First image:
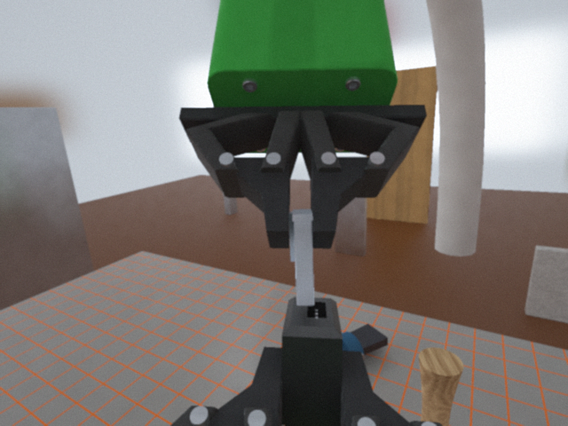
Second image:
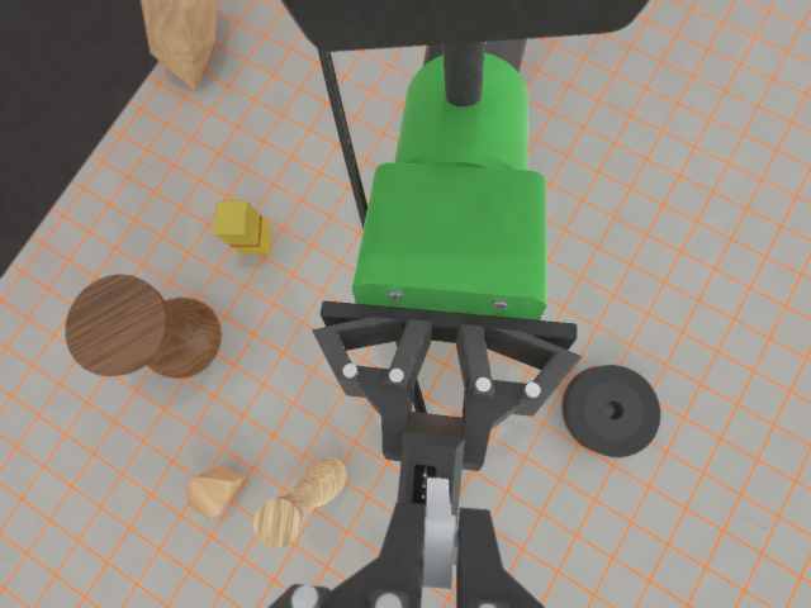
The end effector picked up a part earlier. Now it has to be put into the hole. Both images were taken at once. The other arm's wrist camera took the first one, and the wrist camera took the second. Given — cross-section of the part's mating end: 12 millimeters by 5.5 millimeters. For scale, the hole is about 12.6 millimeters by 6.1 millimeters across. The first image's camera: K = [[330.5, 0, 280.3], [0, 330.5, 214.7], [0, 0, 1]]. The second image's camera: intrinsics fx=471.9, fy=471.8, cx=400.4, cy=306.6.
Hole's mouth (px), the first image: (316, 309)
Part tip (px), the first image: (305, 298)
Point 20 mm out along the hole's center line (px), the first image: (317, 248)
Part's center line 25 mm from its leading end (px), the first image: (302, 223)
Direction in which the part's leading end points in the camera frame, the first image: [0.04, 0.99, 0.13]
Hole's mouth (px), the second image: (423, 488)
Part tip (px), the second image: (436, 500)
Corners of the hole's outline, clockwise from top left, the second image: (414, 463), (436, 466), (432, 512), (410, 509)
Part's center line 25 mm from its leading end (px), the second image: (438, 546)
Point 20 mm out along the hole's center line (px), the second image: (418, 519)
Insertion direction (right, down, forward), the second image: [0.10, 0.02, 0.99]
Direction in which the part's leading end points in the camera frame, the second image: [0.06, 0.01, 1.00]
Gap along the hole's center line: 0.28 cm
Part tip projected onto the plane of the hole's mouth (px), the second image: (436, 496)
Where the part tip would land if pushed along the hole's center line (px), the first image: (305, 306)
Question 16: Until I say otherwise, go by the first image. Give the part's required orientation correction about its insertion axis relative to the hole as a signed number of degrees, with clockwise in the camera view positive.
3°
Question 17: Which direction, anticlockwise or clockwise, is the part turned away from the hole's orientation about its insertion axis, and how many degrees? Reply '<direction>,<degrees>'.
anticlockwise,3
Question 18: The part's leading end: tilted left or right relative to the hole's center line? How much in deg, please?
Right, 2°
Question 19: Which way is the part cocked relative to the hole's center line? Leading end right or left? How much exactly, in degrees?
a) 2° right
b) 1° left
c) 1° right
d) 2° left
a
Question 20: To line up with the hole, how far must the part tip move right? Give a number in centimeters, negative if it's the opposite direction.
0.38
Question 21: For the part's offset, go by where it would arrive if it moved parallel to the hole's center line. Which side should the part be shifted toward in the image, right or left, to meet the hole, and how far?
Right, 3.8 mm
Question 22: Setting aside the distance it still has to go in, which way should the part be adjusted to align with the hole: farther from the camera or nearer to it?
Nearer
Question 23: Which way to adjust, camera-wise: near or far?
Near.
